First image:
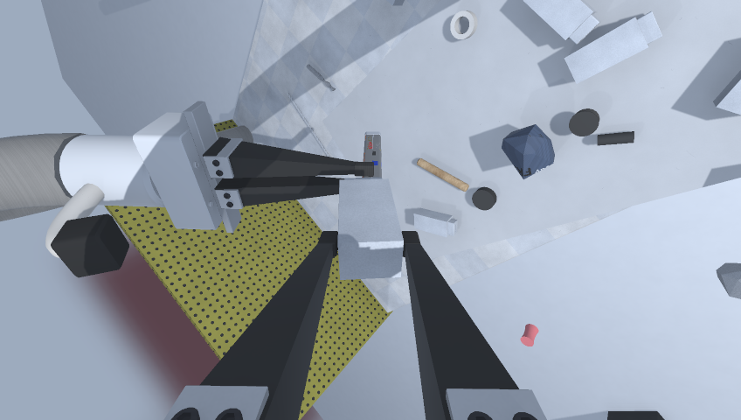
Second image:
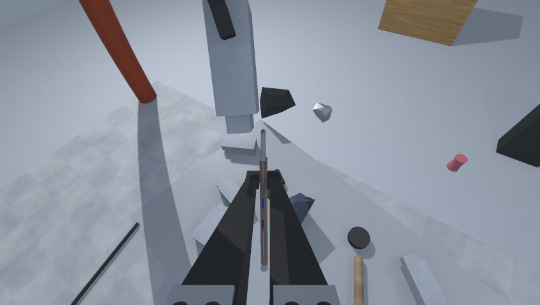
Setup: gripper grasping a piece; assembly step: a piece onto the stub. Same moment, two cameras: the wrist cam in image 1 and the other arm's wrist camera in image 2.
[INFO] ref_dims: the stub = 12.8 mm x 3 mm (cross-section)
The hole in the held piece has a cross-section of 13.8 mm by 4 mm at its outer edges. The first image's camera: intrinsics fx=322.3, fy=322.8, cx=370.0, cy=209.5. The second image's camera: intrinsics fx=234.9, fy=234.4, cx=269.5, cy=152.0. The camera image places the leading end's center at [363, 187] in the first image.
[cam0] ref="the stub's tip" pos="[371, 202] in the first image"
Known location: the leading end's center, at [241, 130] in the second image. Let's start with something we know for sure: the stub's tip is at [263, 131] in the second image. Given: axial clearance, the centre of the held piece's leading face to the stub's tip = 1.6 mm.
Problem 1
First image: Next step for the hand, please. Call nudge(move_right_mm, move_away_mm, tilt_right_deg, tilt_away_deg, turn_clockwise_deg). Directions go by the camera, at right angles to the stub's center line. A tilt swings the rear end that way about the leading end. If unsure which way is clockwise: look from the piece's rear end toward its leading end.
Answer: nudge(5.6, 13.2, -5, 4, -1)

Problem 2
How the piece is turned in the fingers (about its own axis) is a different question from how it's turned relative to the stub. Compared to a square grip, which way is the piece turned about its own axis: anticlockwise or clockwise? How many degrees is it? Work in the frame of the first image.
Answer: clockwise, 1 degree
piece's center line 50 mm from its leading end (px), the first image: [368, 234]
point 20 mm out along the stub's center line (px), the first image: [370, 221]
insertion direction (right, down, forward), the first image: [0.02, -0.61, 0.79]
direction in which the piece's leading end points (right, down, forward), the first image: [-0.07, -0.55, 0.83]
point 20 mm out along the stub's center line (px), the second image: [262, 99]
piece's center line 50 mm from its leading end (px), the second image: [233, 45]
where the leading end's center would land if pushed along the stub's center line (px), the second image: [241, 132]
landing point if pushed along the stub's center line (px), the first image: [363, 185]

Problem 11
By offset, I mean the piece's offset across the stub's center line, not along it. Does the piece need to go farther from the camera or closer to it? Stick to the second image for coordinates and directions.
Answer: Farther from the camera, by 4.0 mm.

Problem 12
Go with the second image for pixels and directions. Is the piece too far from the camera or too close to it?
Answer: Too close to the camera, by 4.0 mm.

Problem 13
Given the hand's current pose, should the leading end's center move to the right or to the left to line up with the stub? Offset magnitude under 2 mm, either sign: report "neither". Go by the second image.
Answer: right
